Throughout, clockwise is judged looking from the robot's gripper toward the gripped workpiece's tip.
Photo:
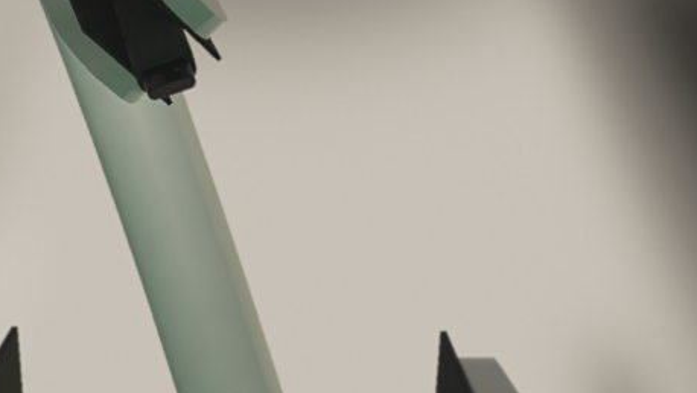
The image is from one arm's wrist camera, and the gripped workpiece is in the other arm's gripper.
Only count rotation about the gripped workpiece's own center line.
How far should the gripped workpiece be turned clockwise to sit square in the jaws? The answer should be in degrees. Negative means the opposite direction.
26
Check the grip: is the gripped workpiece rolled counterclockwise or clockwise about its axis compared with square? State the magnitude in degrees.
Counterclockwise, 26 degrees
